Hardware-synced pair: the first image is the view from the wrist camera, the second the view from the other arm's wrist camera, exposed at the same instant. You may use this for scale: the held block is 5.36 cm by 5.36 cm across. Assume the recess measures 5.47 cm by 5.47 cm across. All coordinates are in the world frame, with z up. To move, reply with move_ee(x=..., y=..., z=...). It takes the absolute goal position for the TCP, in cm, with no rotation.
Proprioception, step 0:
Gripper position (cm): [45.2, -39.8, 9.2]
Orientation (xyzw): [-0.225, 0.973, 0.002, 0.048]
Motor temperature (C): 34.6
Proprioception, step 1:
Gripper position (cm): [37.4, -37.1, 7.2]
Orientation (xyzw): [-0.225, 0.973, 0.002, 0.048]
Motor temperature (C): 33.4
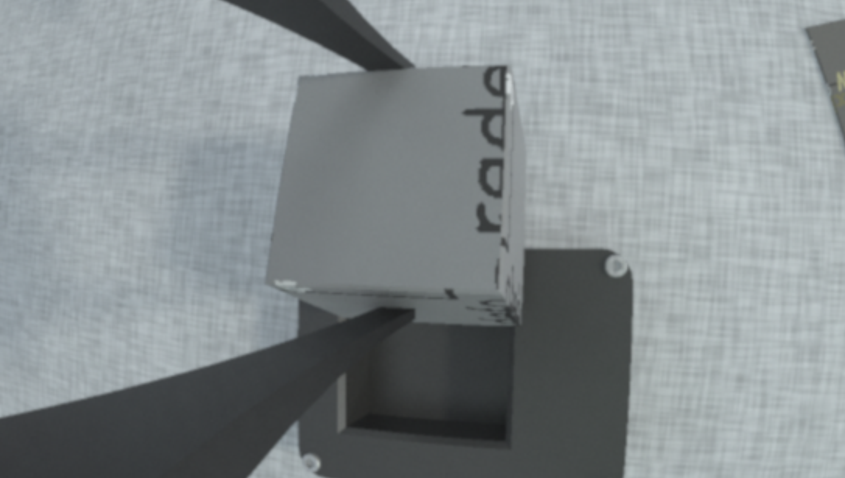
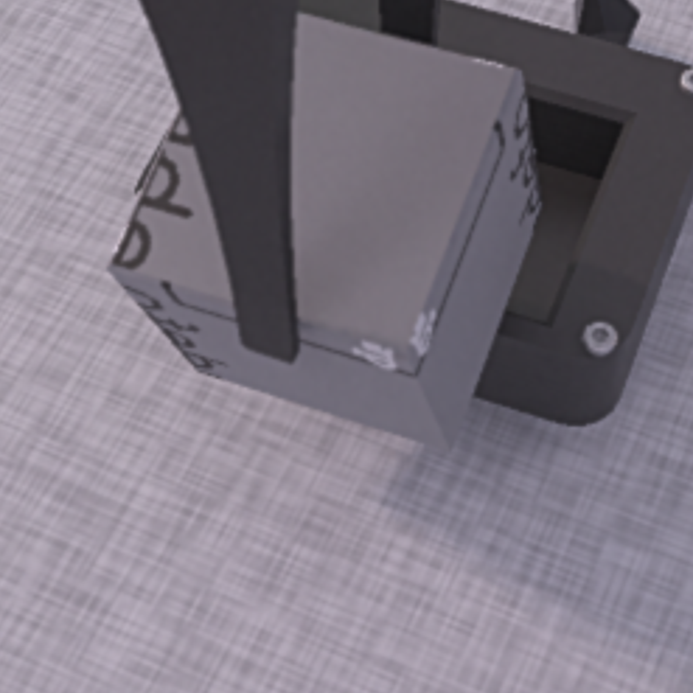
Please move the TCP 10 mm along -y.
move_ee(x=37.4, y=-38.1, z=7.2)

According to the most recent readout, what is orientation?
[-0.225, 0.973, 0.002, 0.048]
